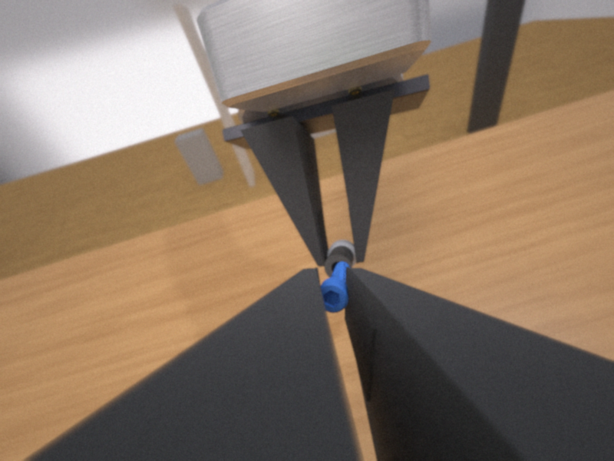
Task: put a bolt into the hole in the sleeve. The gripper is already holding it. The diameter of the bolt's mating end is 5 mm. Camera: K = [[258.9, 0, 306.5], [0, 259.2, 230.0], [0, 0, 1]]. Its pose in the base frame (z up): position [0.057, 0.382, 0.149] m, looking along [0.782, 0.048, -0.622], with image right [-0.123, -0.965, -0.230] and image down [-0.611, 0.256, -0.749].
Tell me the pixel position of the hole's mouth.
(337, 267)
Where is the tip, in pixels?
(342, 268)
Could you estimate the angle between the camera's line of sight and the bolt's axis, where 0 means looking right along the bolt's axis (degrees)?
16.9
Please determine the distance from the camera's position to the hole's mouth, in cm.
11.1 cm
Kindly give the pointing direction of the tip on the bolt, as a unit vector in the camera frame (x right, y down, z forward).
[0.23, -0.13, 0.96]
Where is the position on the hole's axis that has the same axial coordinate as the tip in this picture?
(331, 284)
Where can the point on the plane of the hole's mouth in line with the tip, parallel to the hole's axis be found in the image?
(347, 254)
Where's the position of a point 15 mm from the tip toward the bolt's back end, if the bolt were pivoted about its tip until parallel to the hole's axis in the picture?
(337, 284)
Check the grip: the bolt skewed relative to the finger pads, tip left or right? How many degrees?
14.6° right
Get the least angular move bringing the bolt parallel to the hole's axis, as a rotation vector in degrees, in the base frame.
[-1, -2, 0]
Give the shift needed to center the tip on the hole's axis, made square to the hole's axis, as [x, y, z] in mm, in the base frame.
[-1.6, 5.3, -4.8]
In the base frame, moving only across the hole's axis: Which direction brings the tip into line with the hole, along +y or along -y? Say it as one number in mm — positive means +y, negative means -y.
5.3
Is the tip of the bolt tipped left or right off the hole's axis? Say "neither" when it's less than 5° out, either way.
neither
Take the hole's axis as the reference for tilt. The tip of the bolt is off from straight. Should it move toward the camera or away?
toward
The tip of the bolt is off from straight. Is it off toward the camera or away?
away
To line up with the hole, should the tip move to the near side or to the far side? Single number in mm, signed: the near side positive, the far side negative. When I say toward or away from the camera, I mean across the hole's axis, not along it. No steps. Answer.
-7.1
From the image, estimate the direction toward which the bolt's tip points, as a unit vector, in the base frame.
[0.81, -0.21, -0.55]
